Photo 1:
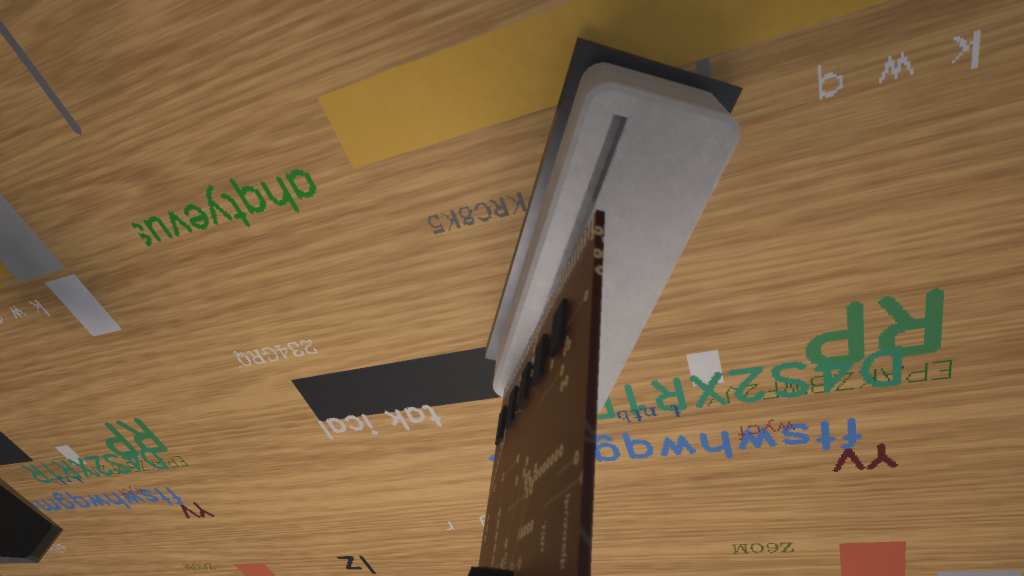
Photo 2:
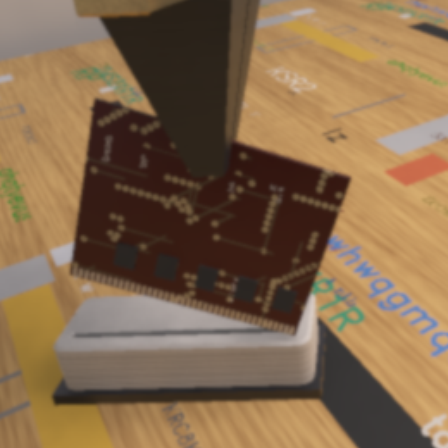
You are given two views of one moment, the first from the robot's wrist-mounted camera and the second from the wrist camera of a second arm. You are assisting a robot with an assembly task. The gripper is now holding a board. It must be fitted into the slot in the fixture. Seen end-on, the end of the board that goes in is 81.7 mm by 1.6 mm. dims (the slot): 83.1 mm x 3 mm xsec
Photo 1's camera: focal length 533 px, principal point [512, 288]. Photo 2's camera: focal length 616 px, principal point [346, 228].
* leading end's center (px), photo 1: [541, 322]
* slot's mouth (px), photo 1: [562, 275]
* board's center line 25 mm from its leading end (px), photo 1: [529, 424]
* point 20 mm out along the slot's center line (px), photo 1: [563, 324]
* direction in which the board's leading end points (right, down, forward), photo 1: [0.13, -0.82, 0.56]
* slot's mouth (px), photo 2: [181, 332]
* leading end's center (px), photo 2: [185, 305]
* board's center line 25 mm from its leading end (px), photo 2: [199, 247]
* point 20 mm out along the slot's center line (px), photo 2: [171, 287]
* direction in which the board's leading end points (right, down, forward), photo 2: [-0.31, 0.84, 0.44]
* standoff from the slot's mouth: 15 mm
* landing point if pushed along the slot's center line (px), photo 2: [192, 338]
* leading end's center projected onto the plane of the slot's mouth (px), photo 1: [542, 287]
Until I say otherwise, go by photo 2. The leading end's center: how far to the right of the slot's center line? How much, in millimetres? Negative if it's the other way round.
3
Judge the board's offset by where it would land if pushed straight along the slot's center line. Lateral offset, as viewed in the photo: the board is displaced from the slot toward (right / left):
Right
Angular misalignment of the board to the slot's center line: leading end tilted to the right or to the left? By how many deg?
left, 20 degrees
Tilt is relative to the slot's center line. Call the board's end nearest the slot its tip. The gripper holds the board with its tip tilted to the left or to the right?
The tip is tilted to the left.
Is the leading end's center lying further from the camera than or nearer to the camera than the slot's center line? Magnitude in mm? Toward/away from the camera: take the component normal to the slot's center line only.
nearer, 5 mm
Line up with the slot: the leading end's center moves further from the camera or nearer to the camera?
further
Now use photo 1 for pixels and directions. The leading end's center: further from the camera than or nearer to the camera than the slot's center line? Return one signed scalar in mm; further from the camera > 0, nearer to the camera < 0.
4
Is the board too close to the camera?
No.
